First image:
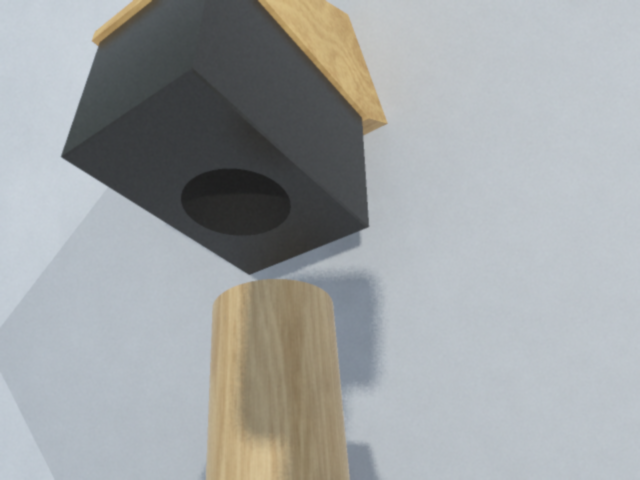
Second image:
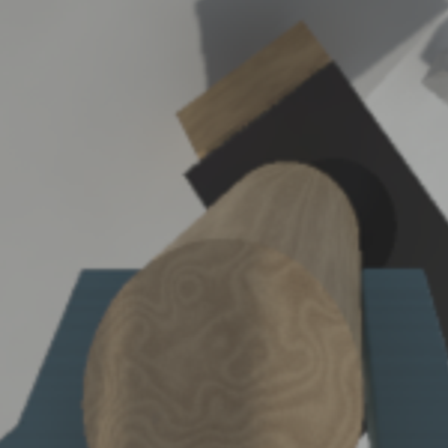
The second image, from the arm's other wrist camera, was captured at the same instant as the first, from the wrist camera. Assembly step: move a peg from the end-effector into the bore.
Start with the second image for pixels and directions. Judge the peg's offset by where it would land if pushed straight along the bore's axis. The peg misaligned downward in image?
No
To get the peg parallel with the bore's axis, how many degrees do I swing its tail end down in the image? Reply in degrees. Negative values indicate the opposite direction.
0
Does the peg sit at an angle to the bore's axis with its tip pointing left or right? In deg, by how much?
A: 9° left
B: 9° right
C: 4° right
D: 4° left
C
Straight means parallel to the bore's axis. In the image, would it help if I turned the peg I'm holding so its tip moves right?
No
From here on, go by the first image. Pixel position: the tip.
[273, 309]
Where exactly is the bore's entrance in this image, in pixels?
[236, 204]
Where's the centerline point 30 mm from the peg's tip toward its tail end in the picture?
[276, 427]
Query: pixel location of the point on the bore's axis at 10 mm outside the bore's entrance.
[233, 233]
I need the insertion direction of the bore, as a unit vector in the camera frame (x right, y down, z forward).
[0.00, -0.82, 0.57]
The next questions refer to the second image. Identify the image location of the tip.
[286, 239]
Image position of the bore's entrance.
[335, 224]
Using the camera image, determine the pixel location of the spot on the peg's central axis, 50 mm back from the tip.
[260, 301]
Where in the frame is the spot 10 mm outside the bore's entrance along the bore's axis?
[336, 231]
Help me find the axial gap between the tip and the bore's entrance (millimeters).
32 mm
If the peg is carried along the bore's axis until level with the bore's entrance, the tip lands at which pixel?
[288, 214]
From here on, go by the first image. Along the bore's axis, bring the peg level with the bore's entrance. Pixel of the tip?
[277, 209]
